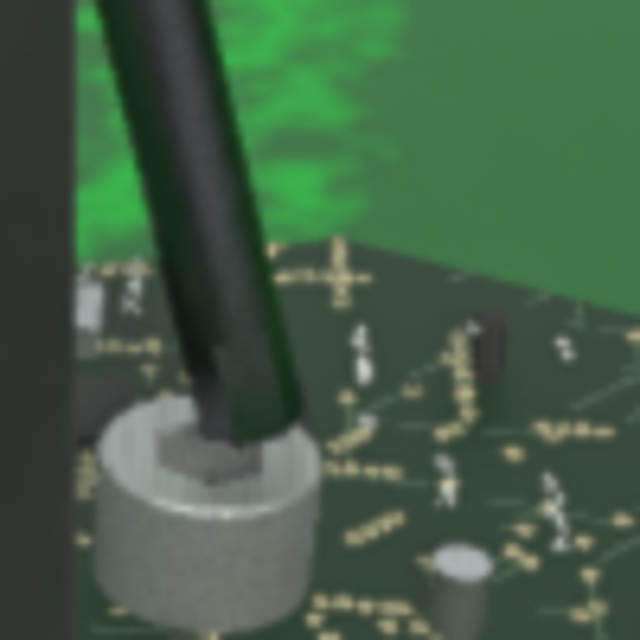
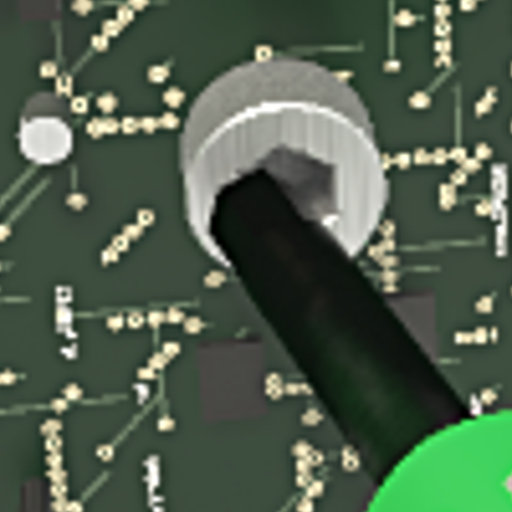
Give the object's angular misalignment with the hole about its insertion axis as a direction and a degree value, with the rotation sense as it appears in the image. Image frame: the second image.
clockwise 17 deg

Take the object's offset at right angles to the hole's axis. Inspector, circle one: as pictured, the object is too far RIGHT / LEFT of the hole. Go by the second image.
Left

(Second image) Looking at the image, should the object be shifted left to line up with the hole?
No

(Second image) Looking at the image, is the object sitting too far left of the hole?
Yes

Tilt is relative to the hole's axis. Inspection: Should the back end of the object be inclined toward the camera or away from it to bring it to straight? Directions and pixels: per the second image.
The back end should be inclined 10° toward the camera.

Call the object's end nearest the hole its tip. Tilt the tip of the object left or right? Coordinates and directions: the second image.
Right

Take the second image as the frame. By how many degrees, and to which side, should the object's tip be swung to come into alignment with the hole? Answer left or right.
16 degrees, right

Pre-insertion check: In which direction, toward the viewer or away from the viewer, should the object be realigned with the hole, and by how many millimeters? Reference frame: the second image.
Away from the viewer, 0.9 mm
